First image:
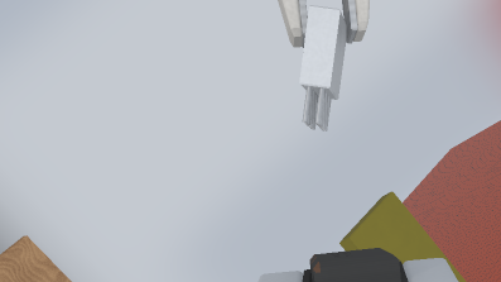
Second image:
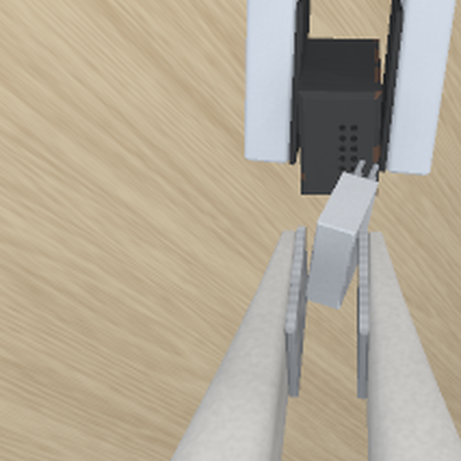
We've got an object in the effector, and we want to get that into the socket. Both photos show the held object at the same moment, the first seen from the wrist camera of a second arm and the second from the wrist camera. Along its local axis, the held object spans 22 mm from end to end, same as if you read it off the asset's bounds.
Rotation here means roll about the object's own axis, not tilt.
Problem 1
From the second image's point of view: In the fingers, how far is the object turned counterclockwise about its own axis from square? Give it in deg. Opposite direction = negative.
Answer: -9
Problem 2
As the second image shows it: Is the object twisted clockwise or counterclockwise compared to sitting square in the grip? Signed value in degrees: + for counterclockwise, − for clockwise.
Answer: -9
